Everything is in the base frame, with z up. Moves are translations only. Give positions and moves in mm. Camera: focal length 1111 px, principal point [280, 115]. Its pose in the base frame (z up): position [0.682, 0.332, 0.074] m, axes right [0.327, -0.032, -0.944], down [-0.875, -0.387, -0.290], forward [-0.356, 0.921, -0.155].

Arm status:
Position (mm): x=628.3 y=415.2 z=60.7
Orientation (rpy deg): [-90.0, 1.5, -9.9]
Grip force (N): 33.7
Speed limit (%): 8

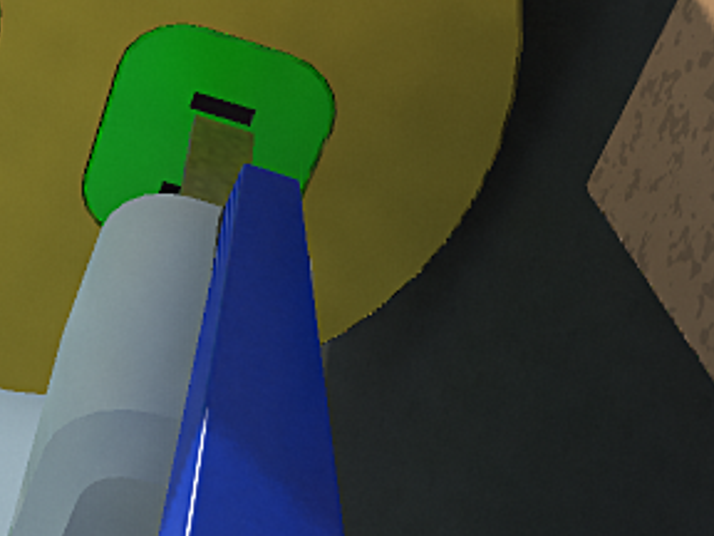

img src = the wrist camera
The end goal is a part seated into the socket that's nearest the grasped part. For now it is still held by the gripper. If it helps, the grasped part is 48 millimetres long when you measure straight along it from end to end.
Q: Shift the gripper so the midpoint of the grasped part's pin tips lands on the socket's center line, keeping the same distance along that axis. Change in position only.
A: x=-3.0 y=0.5 z=-0.5
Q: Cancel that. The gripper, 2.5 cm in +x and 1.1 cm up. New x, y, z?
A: x=653.3 y=415.2 z=71.7
